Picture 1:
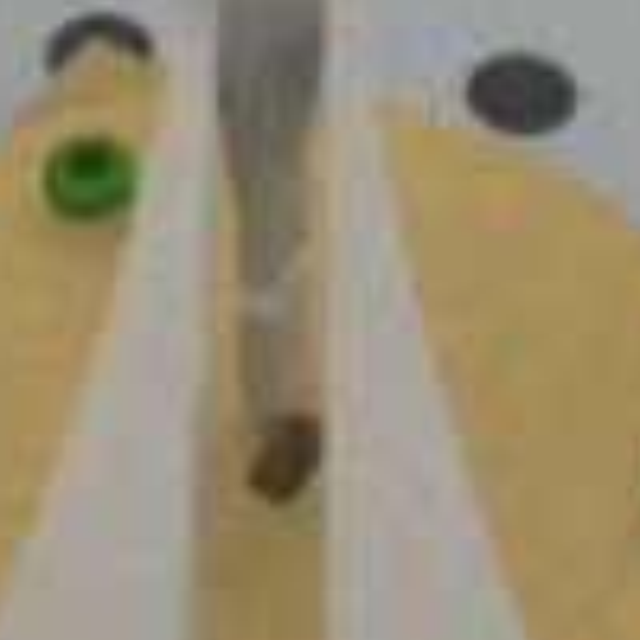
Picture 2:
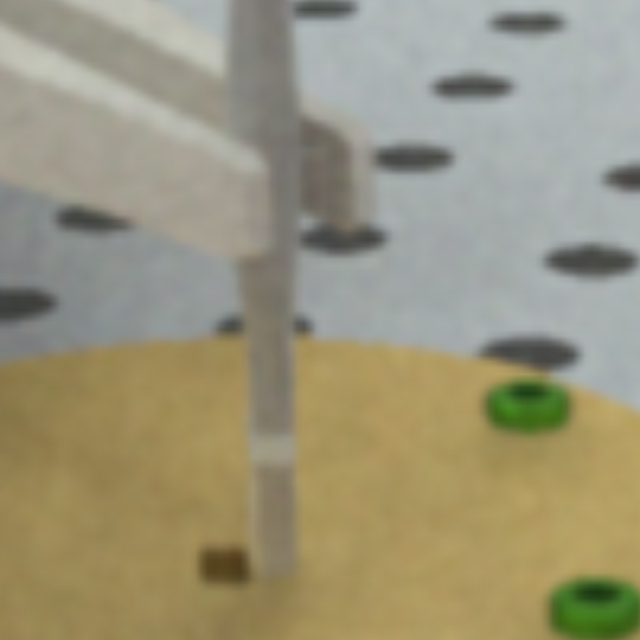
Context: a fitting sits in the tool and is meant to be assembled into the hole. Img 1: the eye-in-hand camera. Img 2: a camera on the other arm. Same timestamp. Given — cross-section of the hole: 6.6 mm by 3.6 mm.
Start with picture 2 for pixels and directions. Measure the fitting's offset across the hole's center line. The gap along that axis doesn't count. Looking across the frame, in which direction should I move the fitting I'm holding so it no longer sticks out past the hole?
To the left.

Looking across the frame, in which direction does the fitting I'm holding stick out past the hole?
To the right.

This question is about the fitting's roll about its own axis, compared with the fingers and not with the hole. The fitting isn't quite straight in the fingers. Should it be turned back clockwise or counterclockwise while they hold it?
It should be turned back counterclockwise, 30 degrees.

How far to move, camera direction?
3.1 mm away from the camera.

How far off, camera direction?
3.1 mm too close to the camera.
